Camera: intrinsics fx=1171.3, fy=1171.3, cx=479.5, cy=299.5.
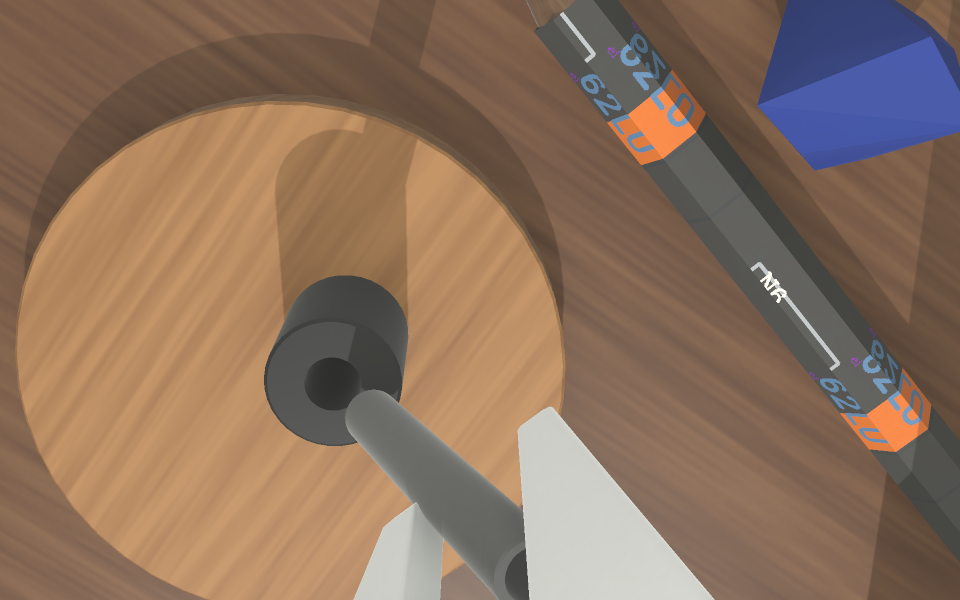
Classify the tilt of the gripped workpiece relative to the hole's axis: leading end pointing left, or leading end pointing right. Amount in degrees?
left, 16°

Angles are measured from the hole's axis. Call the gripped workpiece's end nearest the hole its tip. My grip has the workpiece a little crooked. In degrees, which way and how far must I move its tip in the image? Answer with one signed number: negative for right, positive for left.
-16°

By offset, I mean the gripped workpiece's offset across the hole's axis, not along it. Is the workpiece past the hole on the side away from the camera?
Yes

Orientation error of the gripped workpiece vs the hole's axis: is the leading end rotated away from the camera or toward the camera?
away

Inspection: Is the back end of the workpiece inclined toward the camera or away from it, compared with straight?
The back end is inclined 13° toward the camera.

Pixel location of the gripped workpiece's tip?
(372, 416)

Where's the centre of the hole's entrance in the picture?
(332, 384)

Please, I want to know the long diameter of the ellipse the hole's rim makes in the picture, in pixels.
57 px

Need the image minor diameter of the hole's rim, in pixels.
53 px

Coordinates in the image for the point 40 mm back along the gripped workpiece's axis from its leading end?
(493, 536)

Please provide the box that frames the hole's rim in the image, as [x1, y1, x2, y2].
[304, 357, 361, 410]

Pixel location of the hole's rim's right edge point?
(360, 390)

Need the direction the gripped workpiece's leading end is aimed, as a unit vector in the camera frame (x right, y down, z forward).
[-0.33, -0.15, 0.93]

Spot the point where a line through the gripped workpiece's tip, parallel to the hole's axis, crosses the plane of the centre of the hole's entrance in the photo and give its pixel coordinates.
(374, 404)

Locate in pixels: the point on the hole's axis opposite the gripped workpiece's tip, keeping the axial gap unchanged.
(329, 395)
